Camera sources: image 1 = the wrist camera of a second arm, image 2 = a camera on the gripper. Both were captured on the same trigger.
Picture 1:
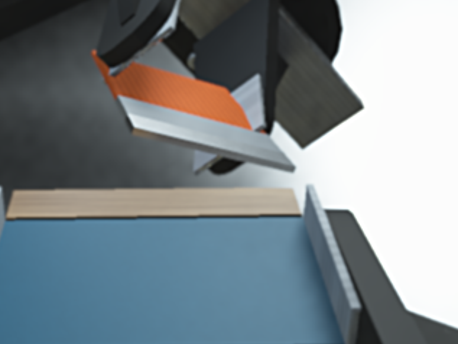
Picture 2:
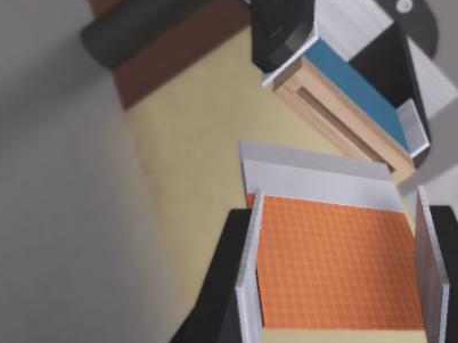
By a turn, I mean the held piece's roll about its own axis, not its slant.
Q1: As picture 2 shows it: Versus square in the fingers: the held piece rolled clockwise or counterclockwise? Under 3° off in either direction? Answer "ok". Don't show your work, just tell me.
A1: Clockwise
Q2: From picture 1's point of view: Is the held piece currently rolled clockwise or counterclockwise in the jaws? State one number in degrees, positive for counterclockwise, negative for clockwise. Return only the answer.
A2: 27
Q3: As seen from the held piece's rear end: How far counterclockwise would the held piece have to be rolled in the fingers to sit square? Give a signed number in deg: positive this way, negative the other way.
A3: 27
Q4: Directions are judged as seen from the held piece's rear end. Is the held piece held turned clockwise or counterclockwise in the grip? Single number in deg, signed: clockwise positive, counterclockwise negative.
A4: 27
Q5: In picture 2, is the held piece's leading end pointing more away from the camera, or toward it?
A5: Away
